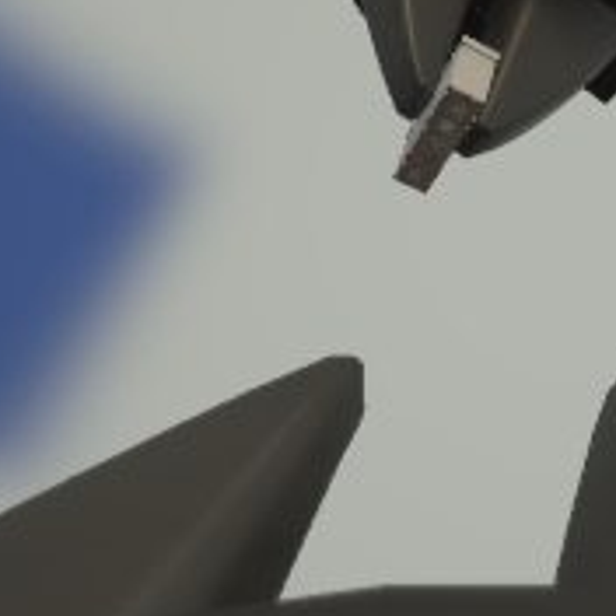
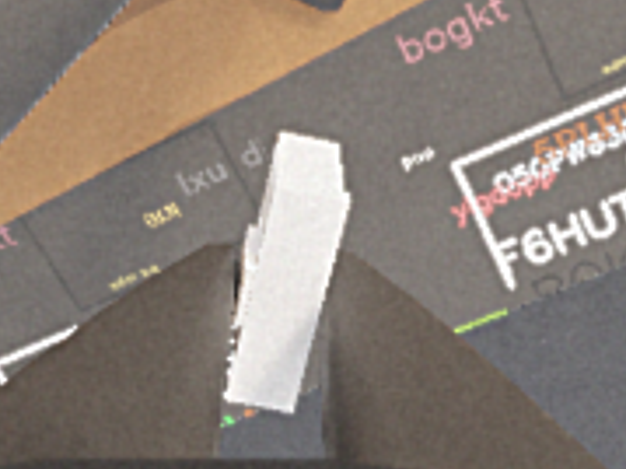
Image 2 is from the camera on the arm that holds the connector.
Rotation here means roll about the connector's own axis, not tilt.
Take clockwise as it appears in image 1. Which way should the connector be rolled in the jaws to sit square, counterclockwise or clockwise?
Clockwise
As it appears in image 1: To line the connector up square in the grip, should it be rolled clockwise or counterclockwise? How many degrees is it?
Clockwise, 9 degrees
